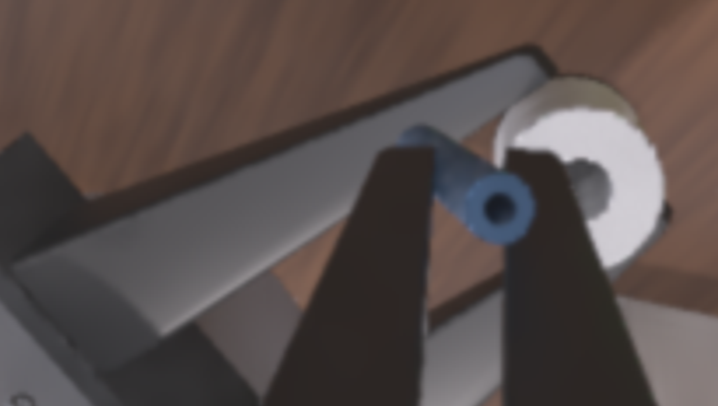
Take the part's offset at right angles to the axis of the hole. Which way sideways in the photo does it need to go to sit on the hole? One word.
right
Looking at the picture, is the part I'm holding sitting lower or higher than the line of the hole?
higher
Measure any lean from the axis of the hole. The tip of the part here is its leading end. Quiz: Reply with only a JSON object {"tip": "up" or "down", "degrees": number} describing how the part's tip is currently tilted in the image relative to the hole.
{"tip": "down", "degrees": 5.8}
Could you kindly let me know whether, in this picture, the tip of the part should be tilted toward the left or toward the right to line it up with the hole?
The tip should be tilted toward the right.
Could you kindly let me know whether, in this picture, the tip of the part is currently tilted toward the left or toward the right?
The tip is tilted toward the left.
